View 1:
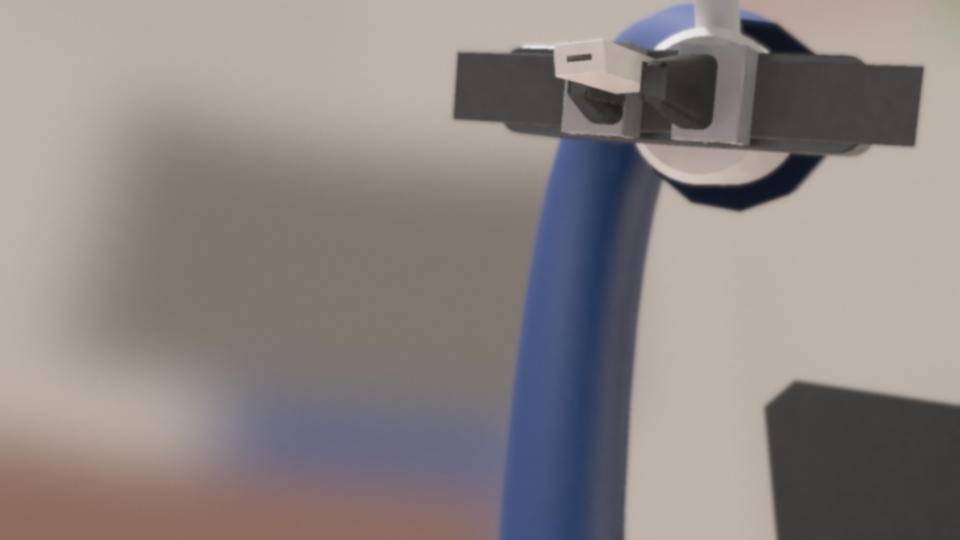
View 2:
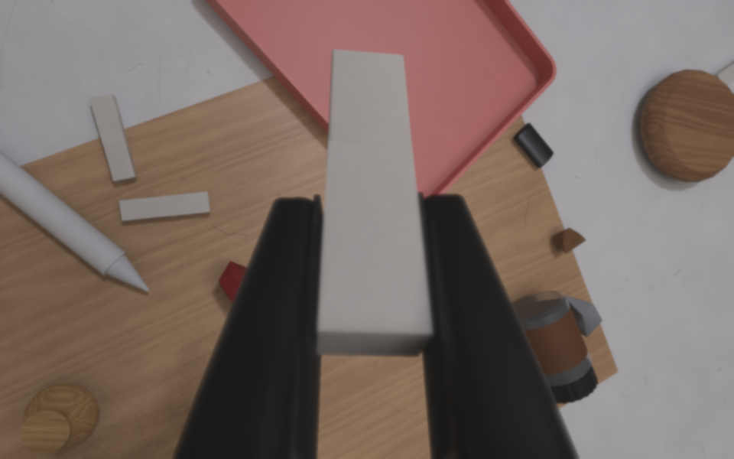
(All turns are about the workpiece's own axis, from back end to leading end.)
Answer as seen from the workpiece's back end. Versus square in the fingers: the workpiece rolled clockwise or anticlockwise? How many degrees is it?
6.8 degrees clockwise
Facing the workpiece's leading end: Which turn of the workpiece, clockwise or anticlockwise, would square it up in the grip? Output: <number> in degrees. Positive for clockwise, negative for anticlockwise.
6.8
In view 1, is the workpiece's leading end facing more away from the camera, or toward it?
Toward
